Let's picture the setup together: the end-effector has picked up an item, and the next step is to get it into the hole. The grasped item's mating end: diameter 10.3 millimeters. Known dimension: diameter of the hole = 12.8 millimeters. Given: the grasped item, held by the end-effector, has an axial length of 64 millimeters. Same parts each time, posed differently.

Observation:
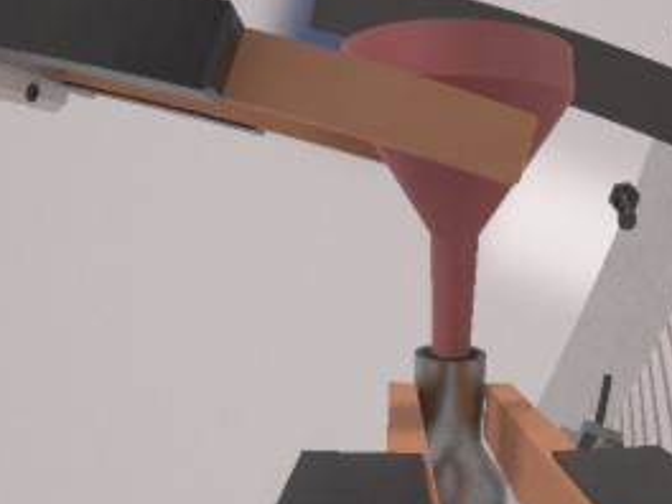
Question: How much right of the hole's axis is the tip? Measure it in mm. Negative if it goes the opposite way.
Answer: 0
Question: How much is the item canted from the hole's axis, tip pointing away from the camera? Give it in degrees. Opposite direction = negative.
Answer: 0
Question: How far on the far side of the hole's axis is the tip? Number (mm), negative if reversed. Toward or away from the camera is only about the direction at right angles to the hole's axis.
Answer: 0
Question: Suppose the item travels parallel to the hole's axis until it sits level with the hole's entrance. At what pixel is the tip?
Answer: (450, 352)

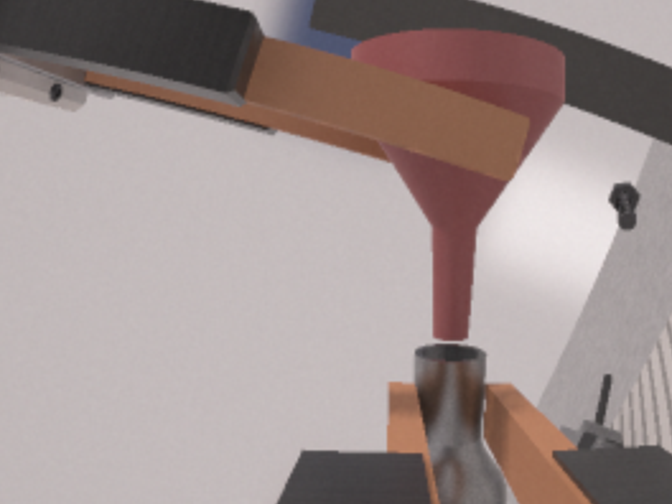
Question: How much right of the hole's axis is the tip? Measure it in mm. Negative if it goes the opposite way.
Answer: 0
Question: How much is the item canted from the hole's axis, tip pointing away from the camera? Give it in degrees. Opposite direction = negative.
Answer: 0
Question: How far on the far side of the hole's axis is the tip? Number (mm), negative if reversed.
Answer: 10
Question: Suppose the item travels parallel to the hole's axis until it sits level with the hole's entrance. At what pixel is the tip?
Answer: (450, 341)

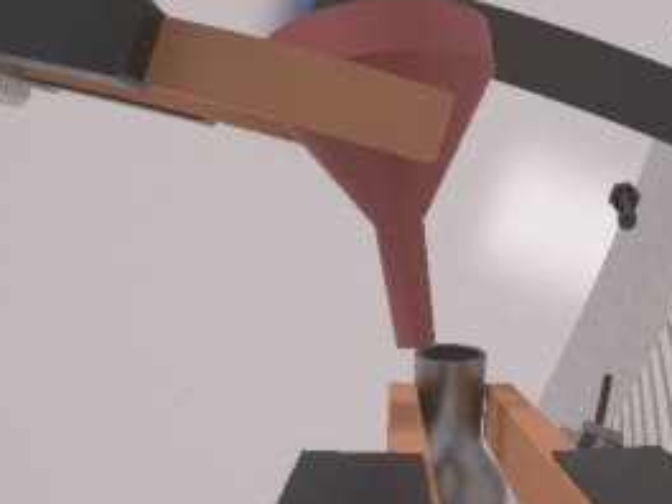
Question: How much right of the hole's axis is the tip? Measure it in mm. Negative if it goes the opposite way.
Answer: -7
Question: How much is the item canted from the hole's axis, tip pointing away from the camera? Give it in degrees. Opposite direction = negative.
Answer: -3
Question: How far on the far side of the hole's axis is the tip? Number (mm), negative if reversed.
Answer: -4
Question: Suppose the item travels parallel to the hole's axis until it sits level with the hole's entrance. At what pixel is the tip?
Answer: (415, 357)

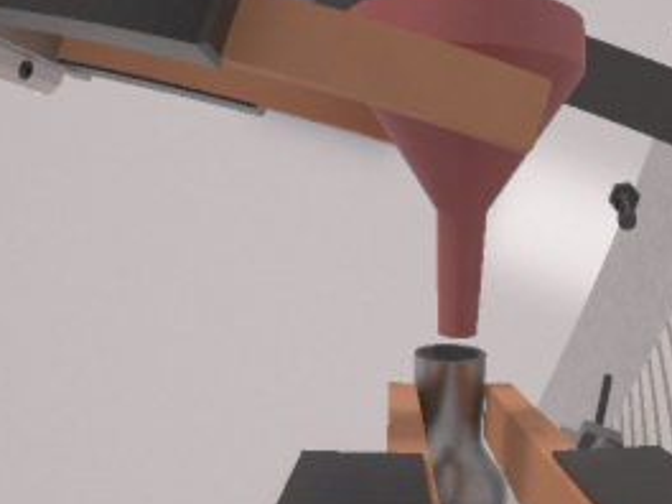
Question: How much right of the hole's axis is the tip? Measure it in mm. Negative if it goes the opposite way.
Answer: 1
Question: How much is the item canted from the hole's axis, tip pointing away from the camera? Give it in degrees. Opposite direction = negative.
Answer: 1
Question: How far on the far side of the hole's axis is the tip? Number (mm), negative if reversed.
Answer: -3
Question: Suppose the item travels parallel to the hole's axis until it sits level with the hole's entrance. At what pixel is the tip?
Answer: (456, 357)

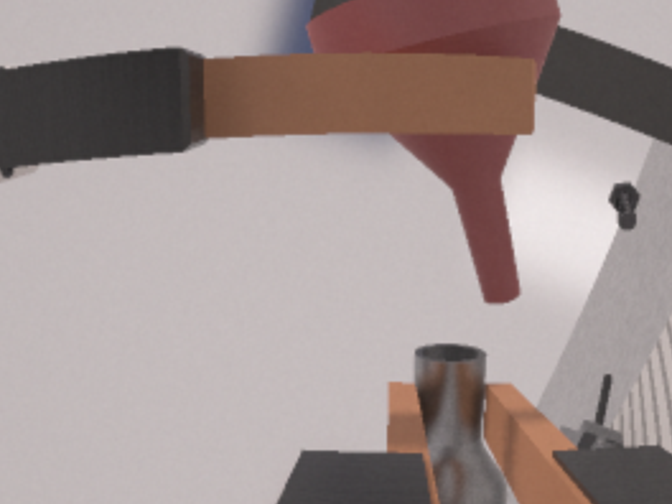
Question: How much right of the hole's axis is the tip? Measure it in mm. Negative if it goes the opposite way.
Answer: 11
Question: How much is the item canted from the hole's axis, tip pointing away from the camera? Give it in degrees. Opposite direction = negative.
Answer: 13
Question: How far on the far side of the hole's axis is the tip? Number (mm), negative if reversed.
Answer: 2
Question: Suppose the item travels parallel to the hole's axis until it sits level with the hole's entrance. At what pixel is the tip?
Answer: (499, 351)

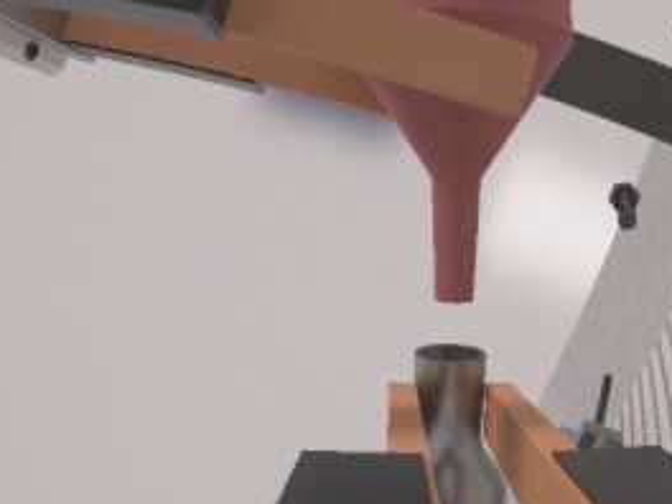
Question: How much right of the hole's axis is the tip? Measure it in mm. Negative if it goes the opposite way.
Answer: 0
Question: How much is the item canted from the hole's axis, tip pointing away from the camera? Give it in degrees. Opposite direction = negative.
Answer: 0
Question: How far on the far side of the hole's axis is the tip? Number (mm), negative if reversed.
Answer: -1
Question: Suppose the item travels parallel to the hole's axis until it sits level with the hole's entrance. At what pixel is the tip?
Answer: (451, 354)
